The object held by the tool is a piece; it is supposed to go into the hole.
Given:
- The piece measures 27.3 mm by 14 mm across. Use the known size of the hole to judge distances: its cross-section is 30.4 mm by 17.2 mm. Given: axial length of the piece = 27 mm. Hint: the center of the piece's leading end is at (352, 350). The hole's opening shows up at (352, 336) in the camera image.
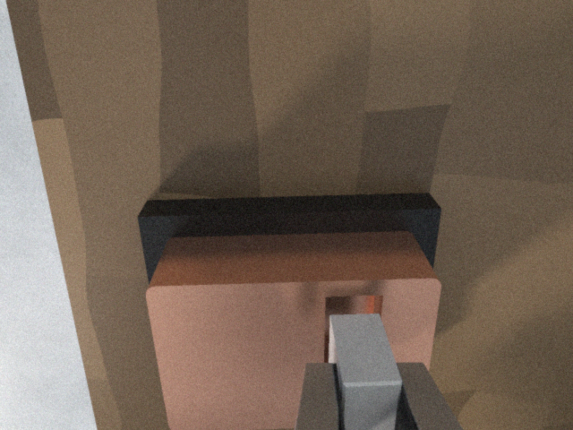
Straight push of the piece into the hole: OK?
Yes. It's lined up and straight, so guide it straight in.
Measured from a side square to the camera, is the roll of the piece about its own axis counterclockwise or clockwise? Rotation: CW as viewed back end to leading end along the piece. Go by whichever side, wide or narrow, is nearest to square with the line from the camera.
Clockwise
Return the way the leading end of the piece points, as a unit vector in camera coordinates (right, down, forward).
[-0.03, -0.43, 0.90]
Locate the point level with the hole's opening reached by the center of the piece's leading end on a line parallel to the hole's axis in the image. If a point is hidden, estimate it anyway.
(349, 335)
